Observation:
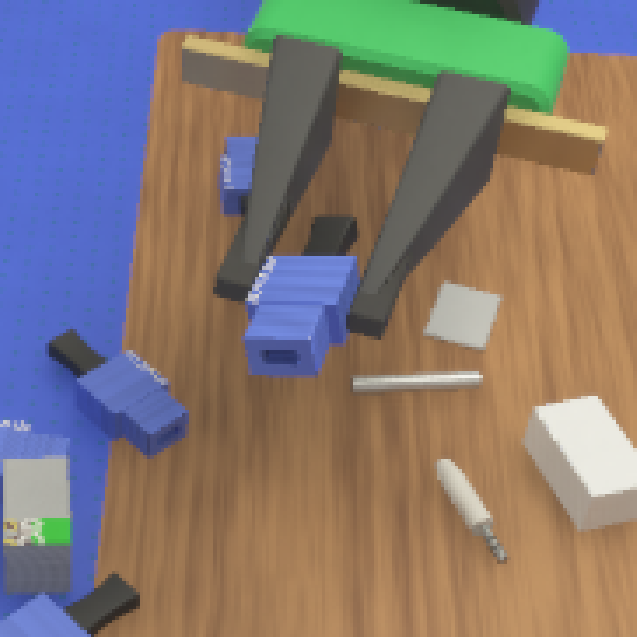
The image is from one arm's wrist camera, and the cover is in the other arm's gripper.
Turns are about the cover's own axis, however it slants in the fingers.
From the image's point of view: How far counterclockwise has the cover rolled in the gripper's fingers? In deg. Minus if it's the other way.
16

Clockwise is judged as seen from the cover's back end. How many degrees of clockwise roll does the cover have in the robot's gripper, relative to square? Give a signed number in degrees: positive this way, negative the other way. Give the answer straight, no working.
16

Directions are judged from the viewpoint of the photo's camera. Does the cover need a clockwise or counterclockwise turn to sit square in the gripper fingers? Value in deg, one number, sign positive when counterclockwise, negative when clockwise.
-16
